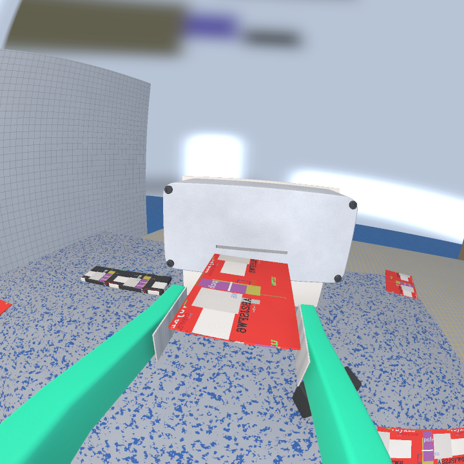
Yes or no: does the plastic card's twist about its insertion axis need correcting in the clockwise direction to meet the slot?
No
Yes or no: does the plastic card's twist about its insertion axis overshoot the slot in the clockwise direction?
Yes
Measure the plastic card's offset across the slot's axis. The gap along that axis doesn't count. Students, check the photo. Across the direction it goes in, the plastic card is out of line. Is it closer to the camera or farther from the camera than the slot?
Farther
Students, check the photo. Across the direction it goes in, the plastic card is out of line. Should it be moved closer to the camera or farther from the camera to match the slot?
Closer
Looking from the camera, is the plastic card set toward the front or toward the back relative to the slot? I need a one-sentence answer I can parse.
It is set toward the back.
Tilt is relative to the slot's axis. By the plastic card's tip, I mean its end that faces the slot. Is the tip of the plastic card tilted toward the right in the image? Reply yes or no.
yes
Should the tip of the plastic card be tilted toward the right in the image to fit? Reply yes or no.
no
